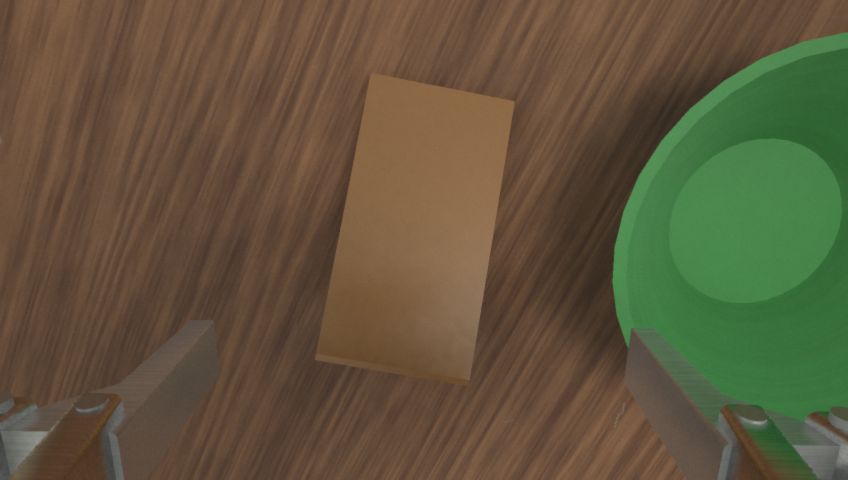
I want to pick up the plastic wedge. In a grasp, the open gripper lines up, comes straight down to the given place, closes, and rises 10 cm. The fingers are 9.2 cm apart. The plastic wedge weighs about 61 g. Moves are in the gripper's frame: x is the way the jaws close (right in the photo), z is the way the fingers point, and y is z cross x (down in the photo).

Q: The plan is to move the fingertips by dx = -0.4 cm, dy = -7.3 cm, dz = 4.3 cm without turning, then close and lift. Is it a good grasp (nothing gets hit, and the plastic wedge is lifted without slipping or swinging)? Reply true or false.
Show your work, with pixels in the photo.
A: Open fingertips: [234, 18] and [587, 24]
Their height above the table: 2.0 cm
Way in: clear.
Between the pads: nothing. They close 4.5 cm to the side of it.
Answer: false

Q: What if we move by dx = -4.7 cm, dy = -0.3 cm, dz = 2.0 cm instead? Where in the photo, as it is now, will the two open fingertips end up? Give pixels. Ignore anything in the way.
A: [59, 299] and [417, 306]

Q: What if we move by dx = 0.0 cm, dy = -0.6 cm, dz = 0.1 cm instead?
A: [216, 320] and [628, 327]
